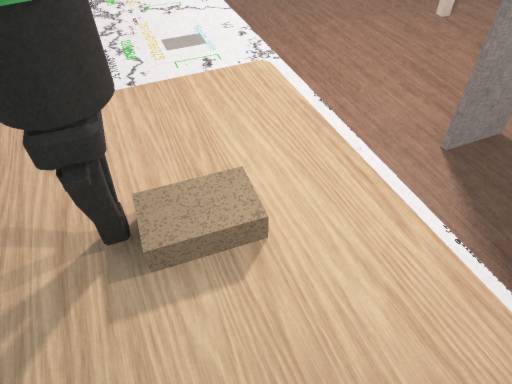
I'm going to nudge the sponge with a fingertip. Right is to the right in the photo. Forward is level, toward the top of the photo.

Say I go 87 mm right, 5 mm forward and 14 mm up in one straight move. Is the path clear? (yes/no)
no
